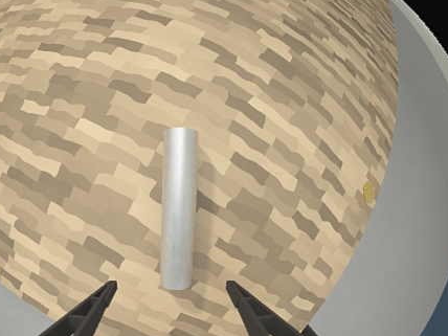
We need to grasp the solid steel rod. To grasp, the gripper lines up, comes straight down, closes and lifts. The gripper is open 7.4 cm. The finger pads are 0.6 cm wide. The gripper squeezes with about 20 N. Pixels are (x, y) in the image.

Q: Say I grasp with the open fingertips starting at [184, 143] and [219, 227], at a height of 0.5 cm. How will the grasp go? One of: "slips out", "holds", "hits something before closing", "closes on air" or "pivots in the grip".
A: hits something before closing
